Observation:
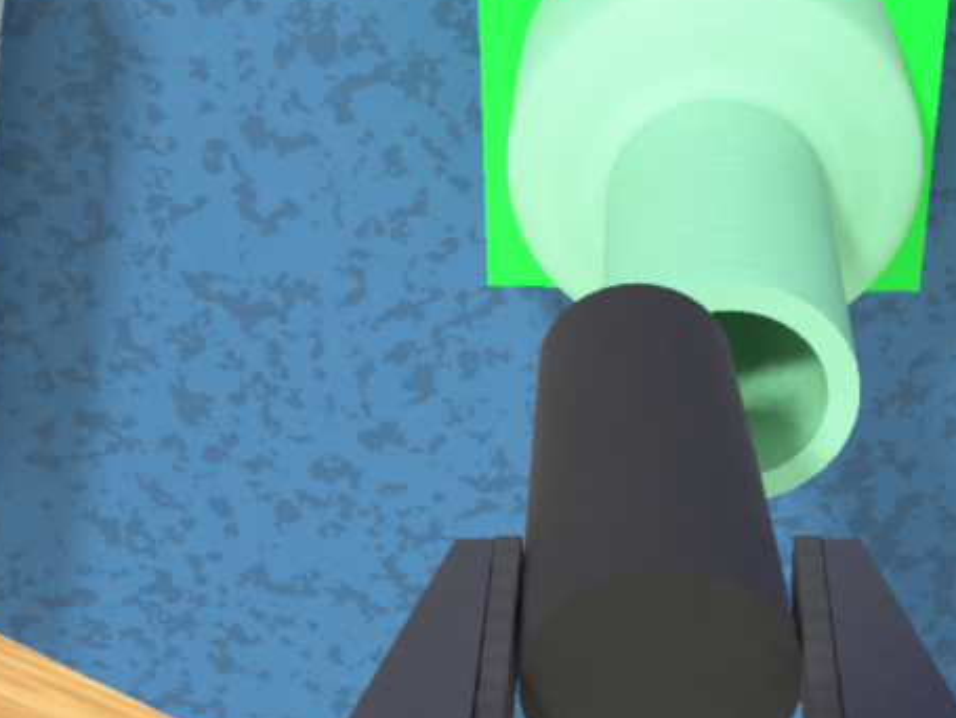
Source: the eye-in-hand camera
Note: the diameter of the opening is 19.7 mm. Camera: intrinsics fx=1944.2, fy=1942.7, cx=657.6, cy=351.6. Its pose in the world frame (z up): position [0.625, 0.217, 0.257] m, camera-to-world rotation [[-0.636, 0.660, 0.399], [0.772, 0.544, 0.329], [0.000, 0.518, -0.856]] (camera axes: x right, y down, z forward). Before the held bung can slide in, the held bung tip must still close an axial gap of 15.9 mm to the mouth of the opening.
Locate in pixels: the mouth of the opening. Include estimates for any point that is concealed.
[728, 397]

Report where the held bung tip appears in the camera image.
[634, 367]

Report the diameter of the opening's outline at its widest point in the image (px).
200 px

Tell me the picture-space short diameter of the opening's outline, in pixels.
168 px

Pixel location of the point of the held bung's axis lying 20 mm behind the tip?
[645, 500]

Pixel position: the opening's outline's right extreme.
[828, 394]

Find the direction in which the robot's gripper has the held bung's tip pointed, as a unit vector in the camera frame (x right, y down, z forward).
[-0.05, -0.52, 0.86]

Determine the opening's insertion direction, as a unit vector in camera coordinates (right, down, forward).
[0.00, -0.52, 0.86]

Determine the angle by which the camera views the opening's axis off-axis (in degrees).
33°

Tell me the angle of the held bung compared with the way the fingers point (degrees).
3°

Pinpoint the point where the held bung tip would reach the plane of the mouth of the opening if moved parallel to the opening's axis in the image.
[636, 279]

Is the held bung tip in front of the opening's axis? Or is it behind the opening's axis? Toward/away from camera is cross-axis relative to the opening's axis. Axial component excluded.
in front

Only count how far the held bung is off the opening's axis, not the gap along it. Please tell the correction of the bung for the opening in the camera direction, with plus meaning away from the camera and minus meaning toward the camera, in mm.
+13.4 mm

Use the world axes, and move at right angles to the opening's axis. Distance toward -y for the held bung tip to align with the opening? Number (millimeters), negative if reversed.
-15.2

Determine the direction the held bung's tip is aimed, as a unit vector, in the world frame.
[0.04, -0.04, -1.00]

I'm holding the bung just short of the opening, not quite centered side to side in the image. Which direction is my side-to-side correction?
Rightward.

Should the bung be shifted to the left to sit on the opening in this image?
No

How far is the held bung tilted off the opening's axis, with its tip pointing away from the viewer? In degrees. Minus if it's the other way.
0

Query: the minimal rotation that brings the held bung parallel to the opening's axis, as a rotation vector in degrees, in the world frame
[2, 2, 0]
